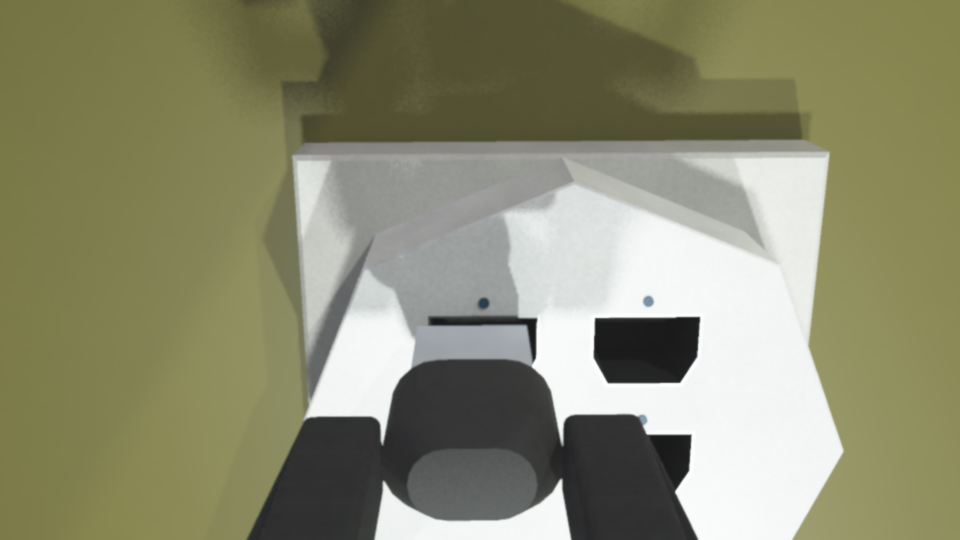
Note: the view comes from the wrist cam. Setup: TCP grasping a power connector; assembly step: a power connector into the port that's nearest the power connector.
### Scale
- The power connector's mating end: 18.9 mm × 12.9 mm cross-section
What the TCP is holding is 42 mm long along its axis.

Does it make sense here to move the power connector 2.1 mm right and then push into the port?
Yes. It's already straight, so go ahead.
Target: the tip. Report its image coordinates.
(472, 359)
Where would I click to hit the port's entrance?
(484, 351)
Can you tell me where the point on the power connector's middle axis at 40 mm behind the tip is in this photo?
(472, 476)
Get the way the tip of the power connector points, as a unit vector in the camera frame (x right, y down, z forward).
[-0.01, -0.30, 0.95]
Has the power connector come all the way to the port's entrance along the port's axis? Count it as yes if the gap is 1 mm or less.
no
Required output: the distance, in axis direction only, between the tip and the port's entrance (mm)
4.3 mm
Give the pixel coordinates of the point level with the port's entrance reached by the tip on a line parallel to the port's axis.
(472, 350)
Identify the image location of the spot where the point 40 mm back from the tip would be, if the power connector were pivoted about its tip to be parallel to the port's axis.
(472, 477)
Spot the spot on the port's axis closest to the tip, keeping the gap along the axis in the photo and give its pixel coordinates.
(484, 361)
